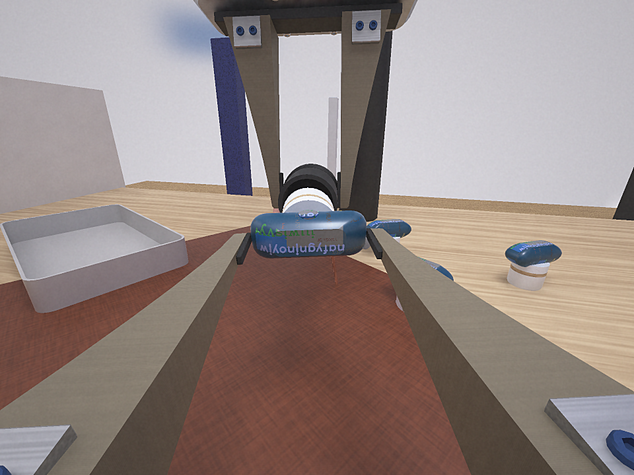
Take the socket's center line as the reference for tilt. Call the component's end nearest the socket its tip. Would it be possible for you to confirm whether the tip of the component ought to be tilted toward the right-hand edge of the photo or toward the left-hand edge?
It ought to be tilted toward the right-hand edge.
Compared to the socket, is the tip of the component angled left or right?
Left.
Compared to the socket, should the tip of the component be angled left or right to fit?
Right.
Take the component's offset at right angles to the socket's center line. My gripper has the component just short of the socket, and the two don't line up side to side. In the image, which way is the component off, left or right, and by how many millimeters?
Right, 1.8 mm
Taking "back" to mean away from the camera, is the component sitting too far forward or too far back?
too far back
